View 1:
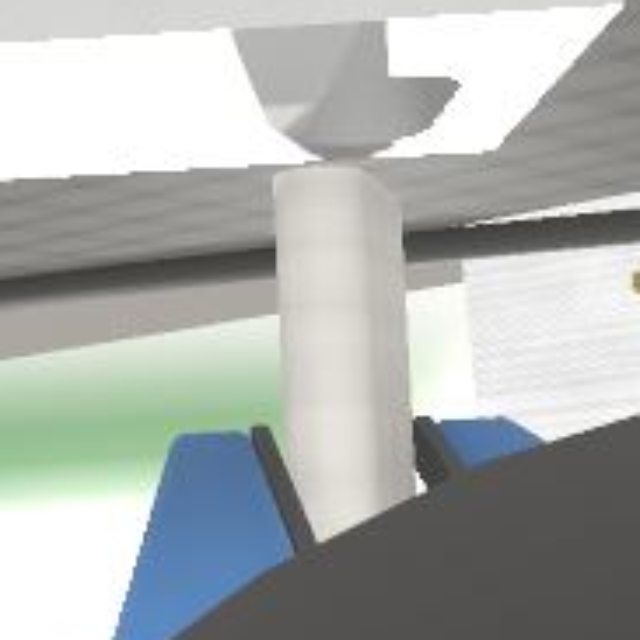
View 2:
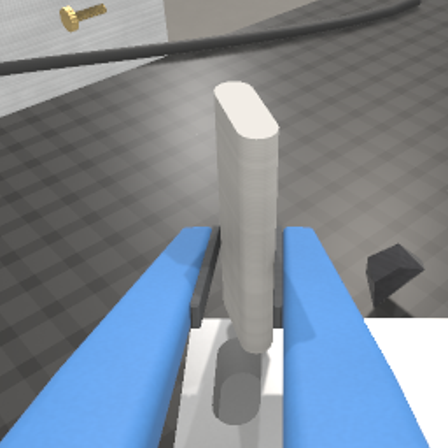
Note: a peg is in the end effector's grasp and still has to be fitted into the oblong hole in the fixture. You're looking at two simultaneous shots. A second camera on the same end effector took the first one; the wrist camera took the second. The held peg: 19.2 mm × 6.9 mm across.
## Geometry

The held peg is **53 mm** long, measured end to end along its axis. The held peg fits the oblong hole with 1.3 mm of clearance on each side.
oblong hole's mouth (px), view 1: [379, 112]
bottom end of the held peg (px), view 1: [338, 189]
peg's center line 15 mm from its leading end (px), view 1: [348, 379]
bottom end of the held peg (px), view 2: [247, 319]
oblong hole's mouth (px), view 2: [237, 378]
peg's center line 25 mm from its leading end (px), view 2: [246, 234]
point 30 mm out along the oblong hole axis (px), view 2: [229, 275]
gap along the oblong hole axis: 3.0 mm
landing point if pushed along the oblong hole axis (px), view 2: [247, 328]
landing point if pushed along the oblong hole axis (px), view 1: [335, 152]

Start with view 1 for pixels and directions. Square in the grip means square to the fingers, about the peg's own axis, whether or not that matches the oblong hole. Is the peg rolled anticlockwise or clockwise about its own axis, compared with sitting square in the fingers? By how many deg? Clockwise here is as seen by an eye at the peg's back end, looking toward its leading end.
20.7 degrees anticlockwise

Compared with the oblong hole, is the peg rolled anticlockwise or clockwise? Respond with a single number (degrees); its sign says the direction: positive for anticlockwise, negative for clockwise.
20.7

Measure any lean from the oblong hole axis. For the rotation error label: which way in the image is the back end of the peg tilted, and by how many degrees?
Left, 1.6°

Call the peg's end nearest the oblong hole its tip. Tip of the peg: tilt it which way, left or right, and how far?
1.6° to the left

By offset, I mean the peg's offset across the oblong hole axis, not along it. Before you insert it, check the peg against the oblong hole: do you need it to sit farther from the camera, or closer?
Closer

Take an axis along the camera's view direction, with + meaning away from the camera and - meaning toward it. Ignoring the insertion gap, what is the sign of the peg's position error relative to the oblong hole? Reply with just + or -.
+

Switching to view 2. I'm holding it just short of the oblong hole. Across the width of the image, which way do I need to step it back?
To the left.

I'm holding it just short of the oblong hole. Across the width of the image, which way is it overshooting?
To the right.
